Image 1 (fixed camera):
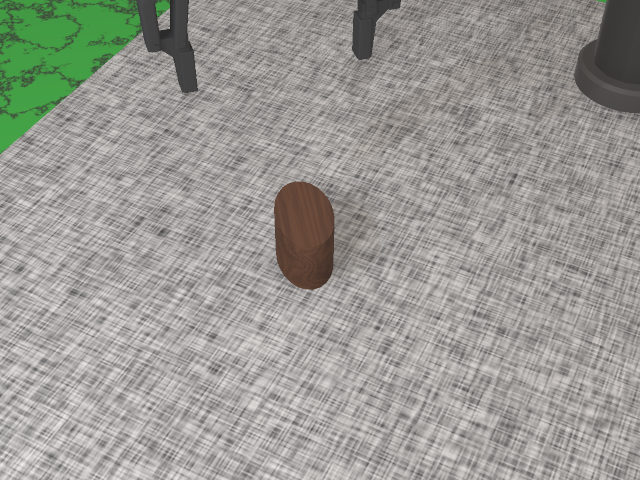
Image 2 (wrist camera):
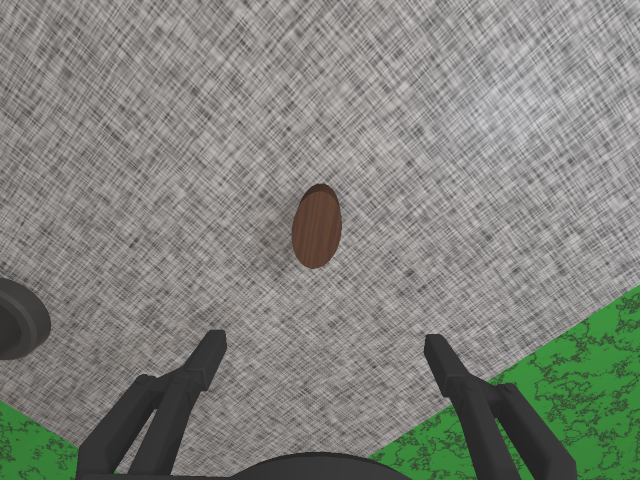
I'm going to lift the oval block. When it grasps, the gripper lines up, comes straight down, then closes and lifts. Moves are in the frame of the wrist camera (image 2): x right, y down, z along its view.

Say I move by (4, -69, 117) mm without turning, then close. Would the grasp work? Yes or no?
Yes

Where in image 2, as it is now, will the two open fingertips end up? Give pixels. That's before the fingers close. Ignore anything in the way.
(270, 220) and (383, 222)

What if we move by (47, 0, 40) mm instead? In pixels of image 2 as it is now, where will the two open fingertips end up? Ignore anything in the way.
(318, 319) and (476, 322)

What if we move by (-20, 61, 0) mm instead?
(188, 456) and (385, 462)

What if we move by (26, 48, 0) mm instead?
(277, 431) and (475, 436)

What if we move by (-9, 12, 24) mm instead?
(224, 346) and (395, 349)

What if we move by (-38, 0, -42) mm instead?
(92, 375) and (361, 382)

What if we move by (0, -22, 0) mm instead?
(226, 297) and (424, 301)

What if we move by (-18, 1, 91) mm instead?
(238, 304) and (363, 306)
